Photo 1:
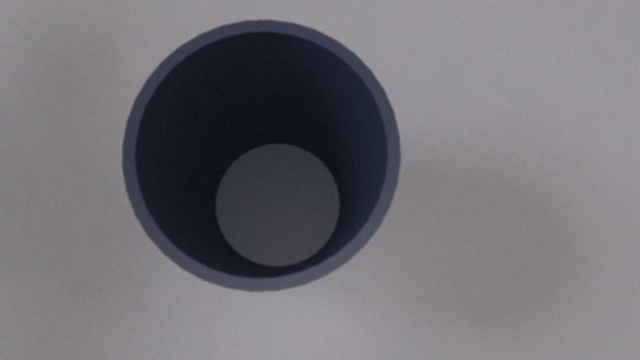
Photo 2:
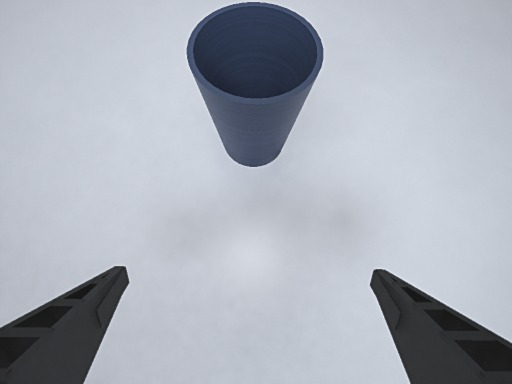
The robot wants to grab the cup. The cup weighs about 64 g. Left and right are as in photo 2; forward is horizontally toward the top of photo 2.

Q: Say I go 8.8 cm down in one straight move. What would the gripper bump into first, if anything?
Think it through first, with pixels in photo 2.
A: Path of the gripper's tip: (250, 275) to (250, 282)
Height above the table: 8.4 cm to -0.5 cm
After 8.1 cm, a finger hits the table at (327, 287).
Answer: The table
